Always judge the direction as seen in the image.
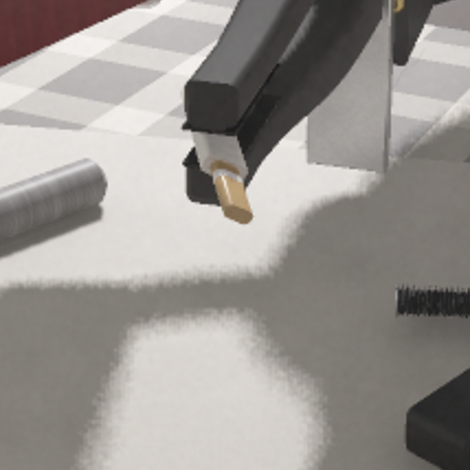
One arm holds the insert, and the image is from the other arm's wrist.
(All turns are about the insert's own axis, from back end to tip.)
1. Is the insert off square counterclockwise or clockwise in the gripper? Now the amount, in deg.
29.9 deg clockwise
